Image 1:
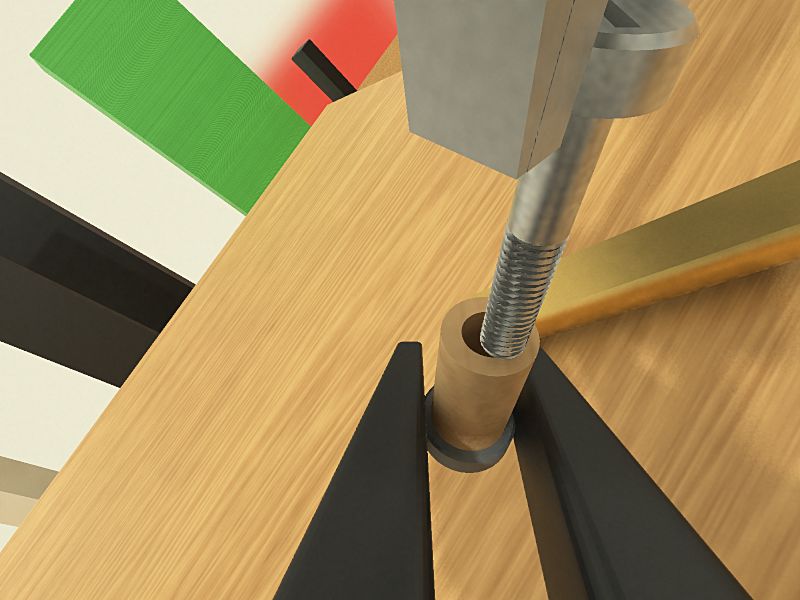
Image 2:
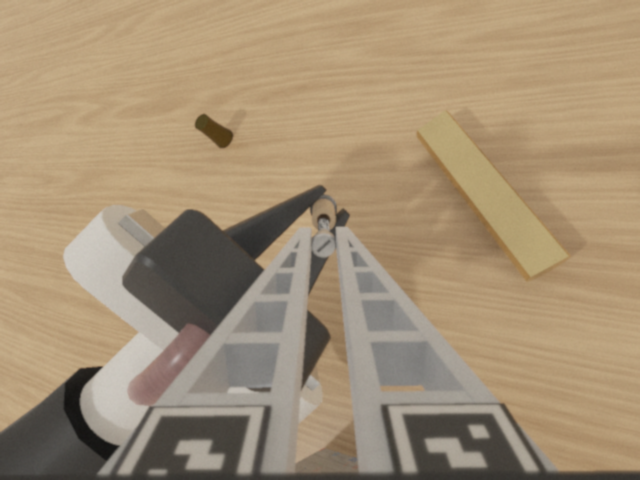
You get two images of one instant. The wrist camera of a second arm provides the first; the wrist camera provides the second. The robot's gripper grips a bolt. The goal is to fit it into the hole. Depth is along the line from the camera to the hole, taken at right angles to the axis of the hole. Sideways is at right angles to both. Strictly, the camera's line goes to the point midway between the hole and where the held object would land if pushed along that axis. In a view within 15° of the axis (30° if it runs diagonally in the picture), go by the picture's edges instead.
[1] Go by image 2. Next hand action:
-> Shift the bolt 0.2 cm to the near side. Then guide it straight in.
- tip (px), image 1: (502, 341)
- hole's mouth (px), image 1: (489, 333)
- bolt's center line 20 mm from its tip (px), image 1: (552, 179)
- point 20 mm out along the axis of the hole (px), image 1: (533, 171)
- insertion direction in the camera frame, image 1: [0.00, 0.65, 0.76]
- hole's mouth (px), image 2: (323, 220)
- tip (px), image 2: (323, 223)
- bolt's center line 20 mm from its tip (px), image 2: (323, 237)
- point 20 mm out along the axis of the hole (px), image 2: (323, 233)
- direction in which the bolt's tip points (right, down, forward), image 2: [0.01, -0.32, 0.95]
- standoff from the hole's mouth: 0.0 cm
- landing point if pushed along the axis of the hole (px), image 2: (323, 223)
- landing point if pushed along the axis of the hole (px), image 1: (501, 342)
